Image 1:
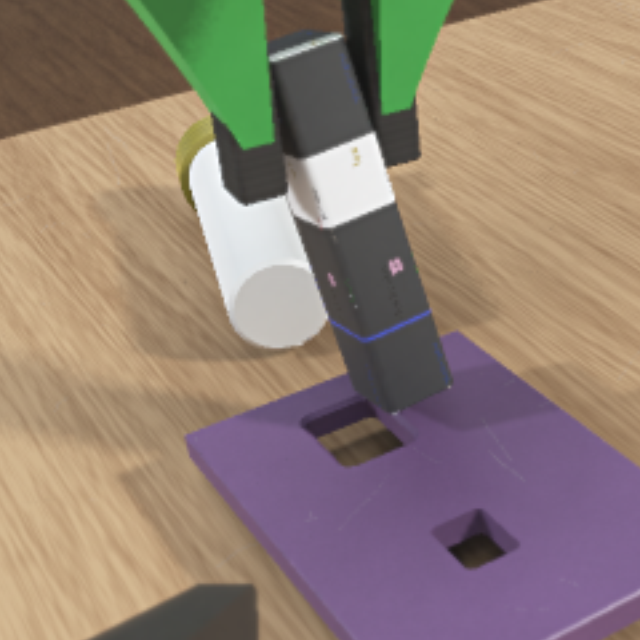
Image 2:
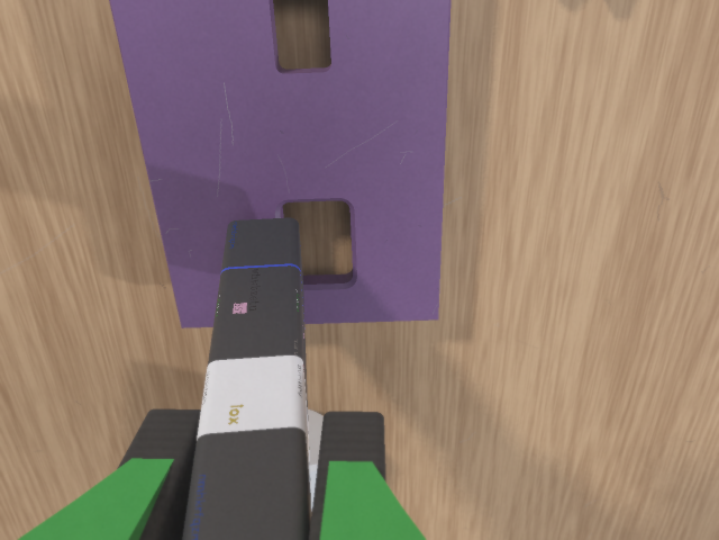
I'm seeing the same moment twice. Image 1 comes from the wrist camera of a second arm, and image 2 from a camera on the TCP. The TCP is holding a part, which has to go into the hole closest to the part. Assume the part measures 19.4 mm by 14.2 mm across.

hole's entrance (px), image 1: (358, 428)
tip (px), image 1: (403, 386)
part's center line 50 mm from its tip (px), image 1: (319, 138)
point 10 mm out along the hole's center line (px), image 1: (350, 383)
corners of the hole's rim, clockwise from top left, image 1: (300, 420), (369, 392), (418, 436), (346, 466)
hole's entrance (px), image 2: (317, 246)
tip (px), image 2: (267, 257)
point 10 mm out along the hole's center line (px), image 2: (314, 268)
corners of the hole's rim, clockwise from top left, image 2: (278, 204), (349, 201), (353, 285), (287, 287)
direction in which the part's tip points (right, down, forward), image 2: [-0.10, -0.62, 0.78]
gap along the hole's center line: 5.3 mm
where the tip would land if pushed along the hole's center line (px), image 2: (270, 245)
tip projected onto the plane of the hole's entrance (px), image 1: (407, 410)

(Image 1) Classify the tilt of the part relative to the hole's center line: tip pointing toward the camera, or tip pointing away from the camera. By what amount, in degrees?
toward, 8°

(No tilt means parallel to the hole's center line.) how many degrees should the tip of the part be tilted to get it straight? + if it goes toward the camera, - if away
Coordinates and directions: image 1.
-8°

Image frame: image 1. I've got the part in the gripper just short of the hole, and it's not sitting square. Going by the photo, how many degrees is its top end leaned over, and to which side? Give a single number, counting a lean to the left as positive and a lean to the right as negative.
9°

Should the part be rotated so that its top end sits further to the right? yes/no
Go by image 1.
yes

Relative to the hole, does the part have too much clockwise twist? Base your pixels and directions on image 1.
Yes.

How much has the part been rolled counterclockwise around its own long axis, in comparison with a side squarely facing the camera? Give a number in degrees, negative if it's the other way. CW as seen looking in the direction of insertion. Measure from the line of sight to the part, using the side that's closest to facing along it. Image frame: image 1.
17

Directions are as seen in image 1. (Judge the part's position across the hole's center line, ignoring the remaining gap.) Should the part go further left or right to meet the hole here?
left

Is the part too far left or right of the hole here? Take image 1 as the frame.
right
